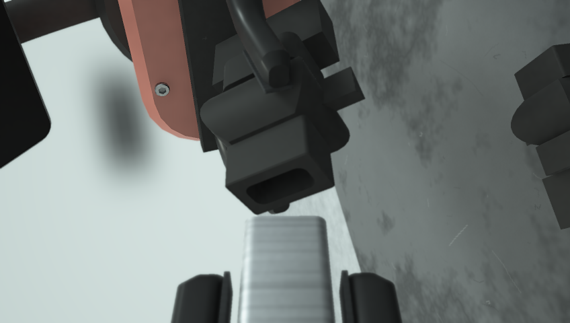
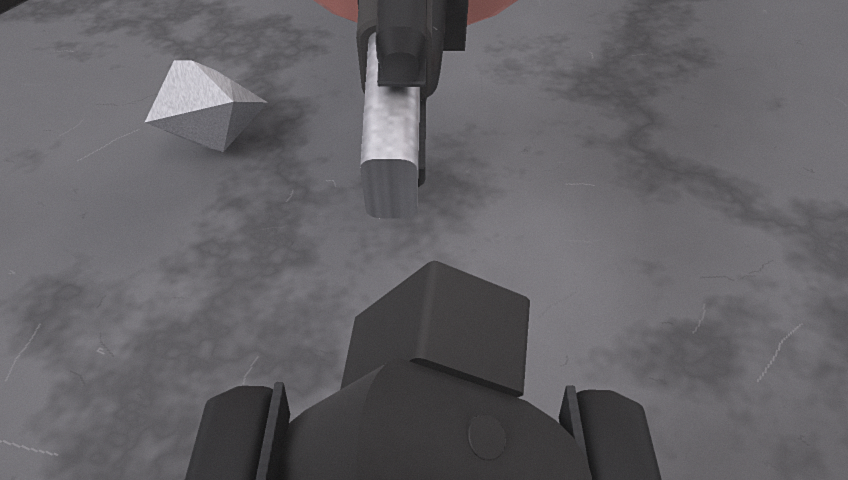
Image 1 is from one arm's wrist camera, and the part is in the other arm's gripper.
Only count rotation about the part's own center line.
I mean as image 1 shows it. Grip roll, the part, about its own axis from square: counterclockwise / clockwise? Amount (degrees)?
Counterclockwise, 29°

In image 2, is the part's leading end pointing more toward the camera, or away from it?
Away

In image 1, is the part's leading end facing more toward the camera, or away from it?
Toward
